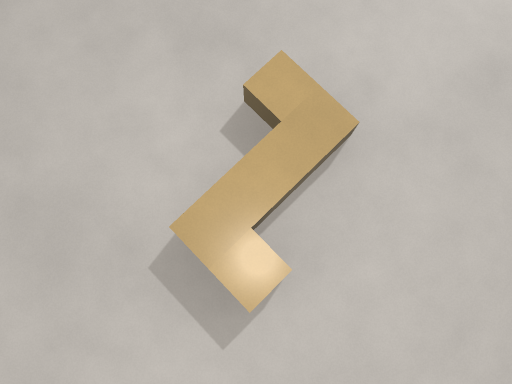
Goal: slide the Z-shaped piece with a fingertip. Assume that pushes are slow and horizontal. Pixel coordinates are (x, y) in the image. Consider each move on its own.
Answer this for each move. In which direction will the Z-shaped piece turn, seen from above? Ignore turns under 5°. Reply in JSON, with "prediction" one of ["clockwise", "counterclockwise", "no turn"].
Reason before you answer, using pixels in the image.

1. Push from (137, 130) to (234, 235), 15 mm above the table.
Center of mass: (266, 178)
Looking along the push, its line passes 30 mm right of the center of mass.
Pushing on the right turns it counterclockwise.
Answer: {"prediction": "counterclockwise"}

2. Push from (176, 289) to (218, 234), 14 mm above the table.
Center of mass: (266, 178)
Looking along the push, its line passes 1 mm left of the center of mass.
That leaves almost no lever to turn it.
Answer: {"prediction": "no turn"}

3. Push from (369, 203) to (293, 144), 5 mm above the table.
Center of mass: (266, 178)
Looking along the push, its line passes 23 mm right of the center of mass.
Pushing on the right turns it counterclockwise.
Answer: {"prediction": "counterclockwise"}

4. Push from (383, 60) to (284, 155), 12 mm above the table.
Center of mass: (266, 178)
Looking along the push, its line passes 2 mm right of the center of mass.
That leaves almost no lever to turn it.
Answer: {"prediction": "no turn"}

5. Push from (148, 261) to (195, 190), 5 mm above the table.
Center of mass: (266, 178)
Looking along the push, its line passes 27 mm left of the center of mass.
Pushing on the left turns it clockwise.
Answer: {"prediction": "clockwise"}

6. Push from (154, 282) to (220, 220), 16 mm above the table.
Center of mass: (266, 178)
Looking along the push, its line passes 1 mm right of the center of mass.
That leaves almost no lever to turn it.
Answer: {"prediction": "no turn"}
